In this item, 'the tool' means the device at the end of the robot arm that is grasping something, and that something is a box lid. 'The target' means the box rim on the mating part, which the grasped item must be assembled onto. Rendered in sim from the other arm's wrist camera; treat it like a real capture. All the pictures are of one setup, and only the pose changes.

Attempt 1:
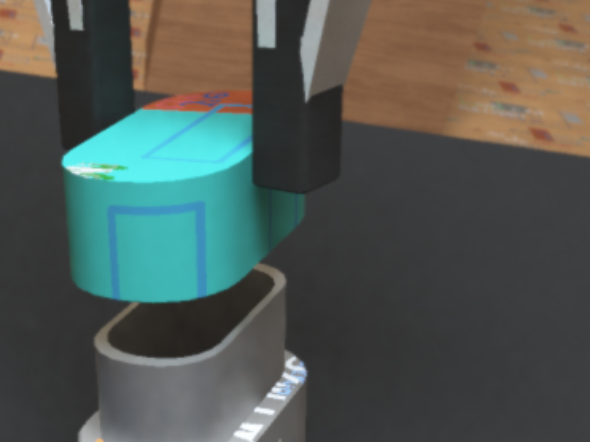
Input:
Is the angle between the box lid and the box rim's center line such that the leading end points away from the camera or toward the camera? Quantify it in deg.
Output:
0.0°

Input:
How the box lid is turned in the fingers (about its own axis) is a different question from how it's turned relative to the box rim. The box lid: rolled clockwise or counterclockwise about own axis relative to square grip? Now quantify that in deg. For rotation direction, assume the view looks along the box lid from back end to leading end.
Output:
16.4° counterclockwise

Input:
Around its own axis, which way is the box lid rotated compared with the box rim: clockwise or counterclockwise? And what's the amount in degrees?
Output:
0.0°

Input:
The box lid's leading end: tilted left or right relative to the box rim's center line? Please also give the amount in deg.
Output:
0.0°

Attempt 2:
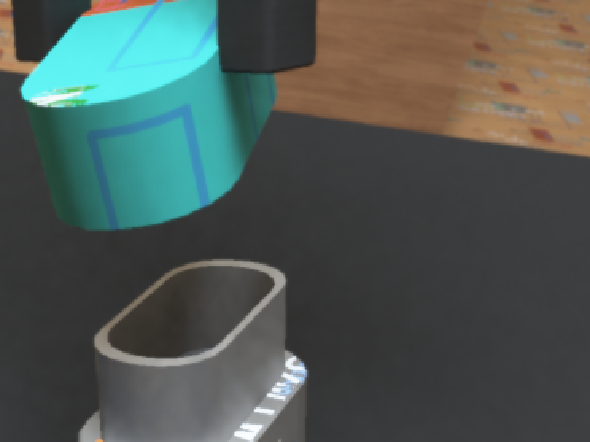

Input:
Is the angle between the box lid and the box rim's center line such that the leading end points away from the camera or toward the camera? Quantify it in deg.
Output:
6.7° away

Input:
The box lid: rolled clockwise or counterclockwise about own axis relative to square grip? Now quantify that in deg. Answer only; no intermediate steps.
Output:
29.3° counterclockwise

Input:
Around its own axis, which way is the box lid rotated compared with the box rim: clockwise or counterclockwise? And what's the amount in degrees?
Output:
8.6° counterclockwise

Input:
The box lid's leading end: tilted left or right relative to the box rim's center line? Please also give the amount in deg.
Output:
9.5° right

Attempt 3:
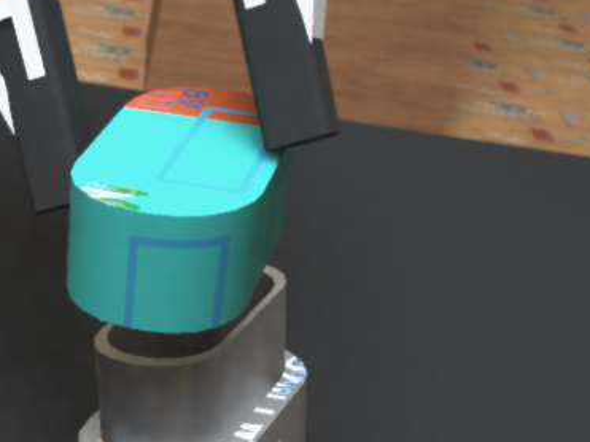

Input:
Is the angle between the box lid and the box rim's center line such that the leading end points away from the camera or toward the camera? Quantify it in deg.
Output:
6.1° away

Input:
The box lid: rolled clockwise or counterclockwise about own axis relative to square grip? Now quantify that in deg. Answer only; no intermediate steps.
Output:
3.6° clockwise

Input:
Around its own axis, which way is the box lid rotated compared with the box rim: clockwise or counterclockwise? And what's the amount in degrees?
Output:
9.6° counterclockwise

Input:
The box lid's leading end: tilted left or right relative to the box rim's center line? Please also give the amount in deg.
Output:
6.7° left

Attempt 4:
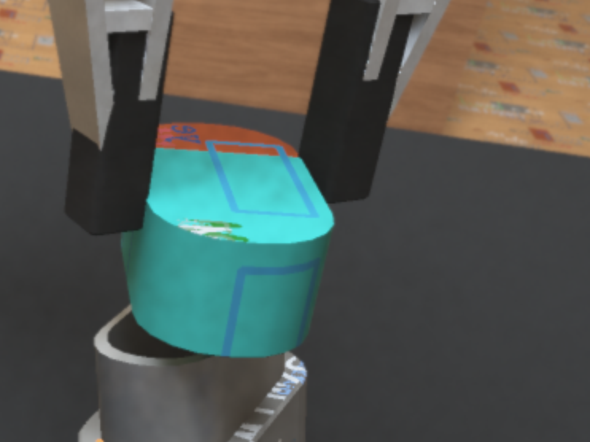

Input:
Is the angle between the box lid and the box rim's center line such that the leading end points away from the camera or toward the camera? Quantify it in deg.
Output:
2.9° away

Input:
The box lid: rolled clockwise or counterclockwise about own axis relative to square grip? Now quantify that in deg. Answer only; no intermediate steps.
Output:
26.3° clockwise

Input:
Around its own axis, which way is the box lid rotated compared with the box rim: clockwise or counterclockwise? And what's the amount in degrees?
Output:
30.7° counterclockwise

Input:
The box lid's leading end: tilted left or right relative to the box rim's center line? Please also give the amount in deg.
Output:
10.0° left

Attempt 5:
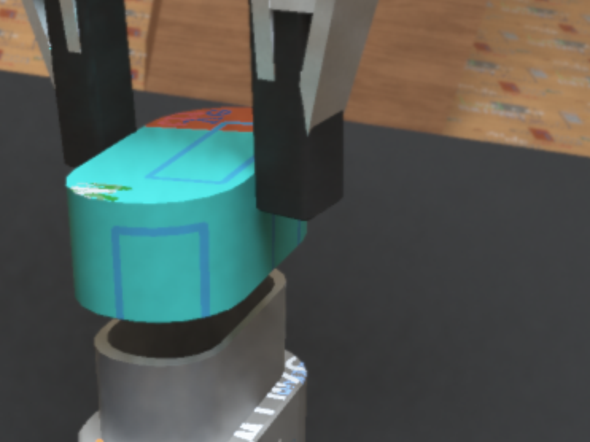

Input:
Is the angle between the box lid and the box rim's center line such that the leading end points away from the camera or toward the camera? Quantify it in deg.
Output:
0.1° away

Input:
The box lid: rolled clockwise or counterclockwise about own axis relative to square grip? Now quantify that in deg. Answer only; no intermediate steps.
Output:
15.7° counterclockwise

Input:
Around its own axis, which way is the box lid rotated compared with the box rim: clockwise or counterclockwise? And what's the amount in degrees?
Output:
0.0°

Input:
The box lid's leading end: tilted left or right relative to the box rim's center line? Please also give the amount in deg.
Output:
0.1° right

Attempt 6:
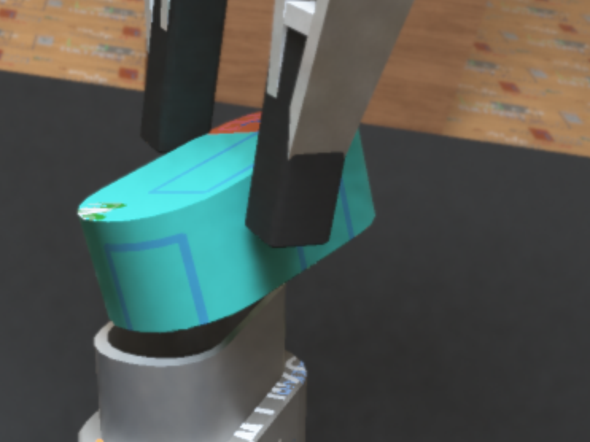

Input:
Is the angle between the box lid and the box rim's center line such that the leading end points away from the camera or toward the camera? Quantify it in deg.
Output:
1.8° toward

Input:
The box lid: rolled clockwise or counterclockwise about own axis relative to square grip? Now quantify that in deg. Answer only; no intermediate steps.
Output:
24.8° counterclockwise

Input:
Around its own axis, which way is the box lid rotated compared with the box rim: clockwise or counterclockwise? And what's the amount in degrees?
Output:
19.9° clockwise

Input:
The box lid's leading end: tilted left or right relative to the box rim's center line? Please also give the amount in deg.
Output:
12.5° right

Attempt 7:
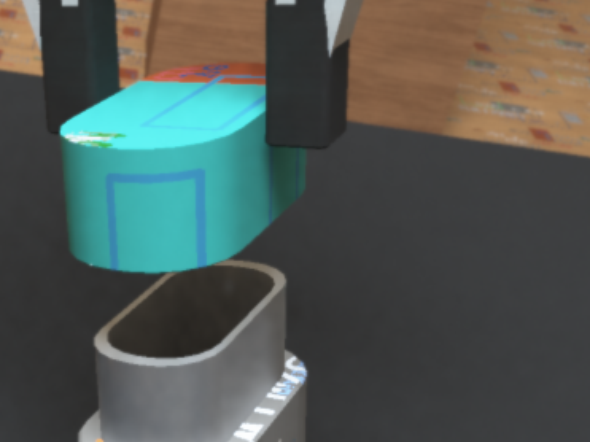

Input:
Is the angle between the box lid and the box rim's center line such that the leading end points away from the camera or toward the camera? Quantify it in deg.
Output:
0.0°

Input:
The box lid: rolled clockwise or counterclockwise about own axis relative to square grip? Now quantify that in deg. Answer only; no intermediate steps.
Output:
0.0°

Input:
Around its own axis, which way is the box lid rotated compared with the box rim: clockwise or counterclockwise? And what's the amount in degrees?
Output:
0.0°

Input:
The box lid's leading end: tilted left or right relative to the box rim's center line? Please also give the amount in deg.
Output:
0.0°

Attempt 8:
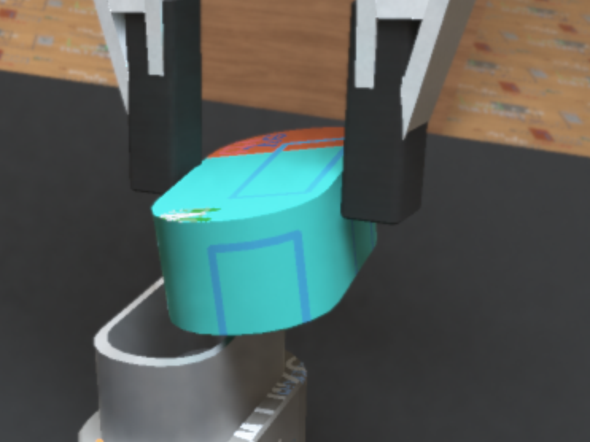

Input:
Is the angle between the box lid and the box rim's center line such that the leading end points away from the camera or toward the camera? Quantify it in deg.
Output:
2.7° toward

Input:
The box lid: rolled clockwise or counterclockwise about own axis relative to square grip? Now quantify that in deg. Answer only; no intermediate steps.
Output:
12.0° counterclockwise

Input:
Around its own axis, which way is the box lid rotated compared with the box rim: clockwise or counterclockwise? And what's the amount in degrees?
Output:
4.2° counterclockwise

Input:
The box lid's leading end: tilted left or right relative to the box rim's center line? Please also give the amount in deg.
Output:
6.8° right
